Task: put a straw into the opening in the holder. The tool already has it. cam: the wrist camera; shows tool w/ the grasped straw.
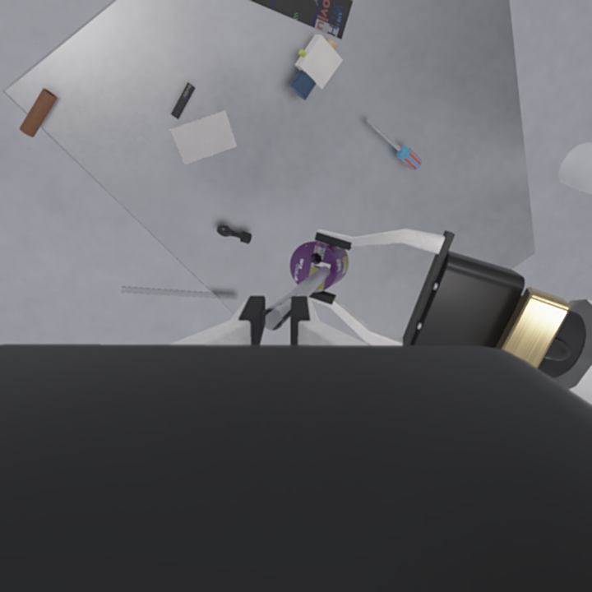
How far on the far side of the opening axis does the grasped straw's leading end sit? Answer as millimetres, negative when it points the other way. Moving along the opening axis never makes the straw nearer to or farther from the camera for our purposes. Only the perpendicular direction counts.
-5

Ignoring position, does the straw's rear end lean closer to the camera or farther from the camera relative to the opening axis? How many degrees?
Closer, 12 degrees
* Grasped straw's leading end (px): (324, 271)
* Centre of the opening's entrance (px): (316, 258)
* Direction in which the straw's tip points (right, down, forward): [0.20, -0.17, 0.97]
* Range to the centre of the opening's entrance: 31.0 cm
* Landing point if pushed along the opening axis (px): (327, 270)
